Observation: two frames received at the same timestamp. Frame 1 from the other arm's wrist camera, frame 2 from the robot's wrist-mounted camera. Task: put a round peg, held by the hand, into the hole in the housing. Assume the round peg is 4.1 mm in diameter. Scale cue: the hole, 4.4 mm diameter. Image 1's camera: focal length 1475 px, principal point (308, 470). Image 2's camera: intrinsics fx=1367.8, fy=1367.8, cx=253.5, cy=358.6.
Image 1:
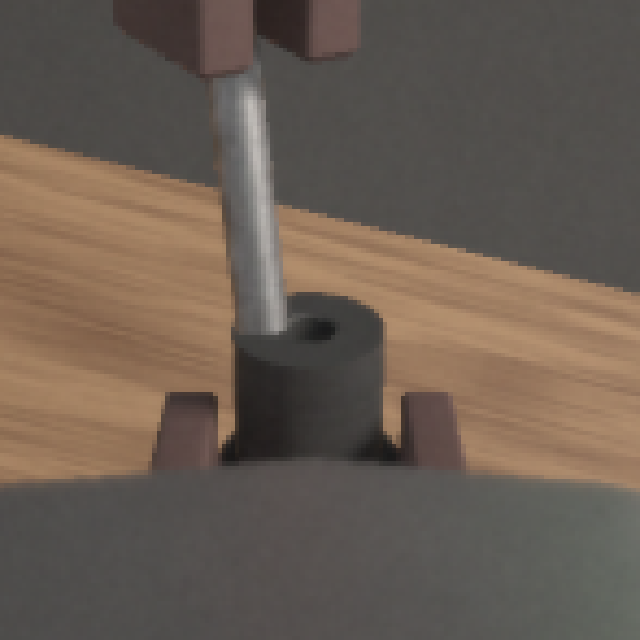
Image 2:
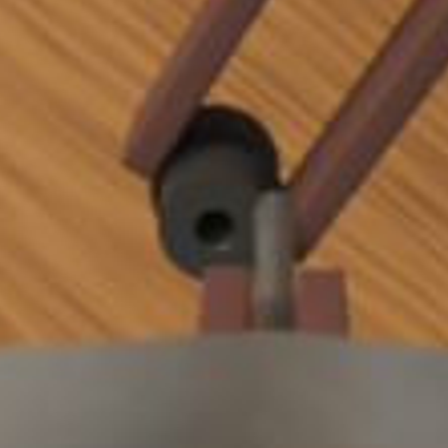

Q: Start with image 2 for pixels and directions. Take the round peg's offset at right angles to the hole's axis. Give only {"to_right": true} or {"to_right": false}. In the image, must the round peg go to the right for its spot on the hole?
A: {"to_right": false}
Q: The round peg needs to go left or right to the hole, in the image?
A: Left
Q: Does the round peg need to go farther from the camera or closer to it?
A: Farther from the camera, by 3.7 mm.
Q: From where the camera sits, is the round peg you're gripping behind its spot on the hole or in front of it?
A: In front
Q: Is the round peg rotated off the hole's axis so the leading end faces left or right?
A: Right
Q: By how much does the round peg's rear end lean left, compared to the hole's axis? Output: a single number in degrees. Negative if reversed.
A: 3
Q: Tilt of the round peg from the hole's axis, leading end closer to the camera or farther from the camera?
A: Closer
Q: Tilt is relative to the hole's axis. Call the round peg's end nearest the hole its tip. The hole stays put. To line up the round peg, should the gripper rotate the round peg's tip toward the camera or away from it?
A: Rotate the tip 15° away from the camera.
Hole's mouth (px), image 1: (308, 328)
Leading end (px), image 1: (262, 328)
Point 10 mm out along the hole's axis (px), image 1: (308, 217)
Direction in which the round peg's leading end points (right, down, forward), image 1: [0.10, 0.94, 0.34]
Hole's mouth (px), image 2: (215, 229)
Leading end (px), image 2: (276, 207)
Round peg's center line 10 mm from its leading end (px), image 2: (275, 264)
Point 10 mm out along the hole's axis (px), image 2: (214, 263)
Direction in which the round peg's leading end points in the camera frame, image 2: [0.03, -0.66, 0.75]
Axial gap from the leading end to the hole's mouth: 3.8 mm
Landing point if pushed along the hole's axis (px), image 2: (275, 195)
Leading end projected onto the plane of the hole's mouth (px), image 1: (263, 370)
